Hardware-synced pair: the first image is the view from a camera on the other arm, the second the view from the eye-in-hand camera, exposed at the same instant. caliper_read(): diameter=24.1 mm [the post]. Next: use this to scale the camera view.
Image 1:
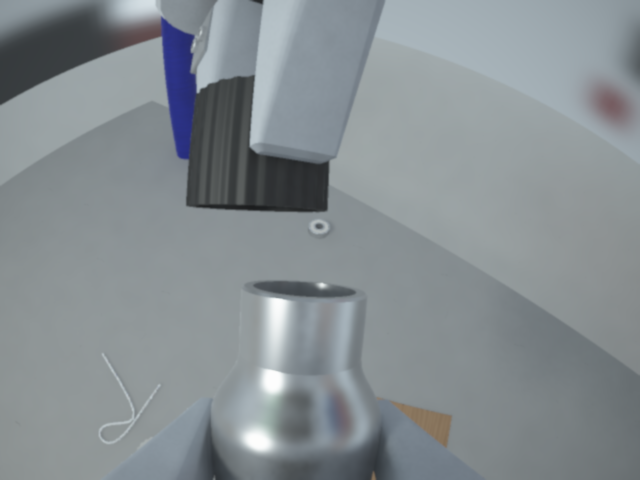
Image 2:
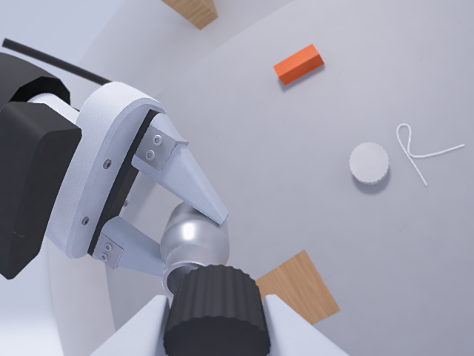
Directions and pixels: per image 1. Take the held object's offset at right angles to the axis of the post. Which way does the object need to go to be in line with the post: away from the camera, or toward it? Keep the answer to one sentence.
It needs to go toward the camera.
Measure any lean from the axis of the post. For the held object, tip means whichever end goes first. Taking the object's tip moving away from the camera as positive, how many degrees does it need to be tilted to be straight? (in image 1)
-3°
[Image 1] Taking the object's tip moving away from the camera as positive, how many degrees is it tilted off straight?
3°
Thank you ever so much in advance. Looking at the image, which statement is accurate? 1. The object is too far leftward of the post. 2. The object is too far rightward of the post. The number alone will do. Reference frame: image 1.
1
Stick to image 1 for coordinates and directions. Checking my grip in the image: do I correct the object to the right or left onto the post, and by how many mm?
Right, 10.7 mm
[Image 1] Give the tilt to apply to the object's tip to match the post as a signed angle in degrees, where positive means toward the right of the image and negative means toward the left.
-2°
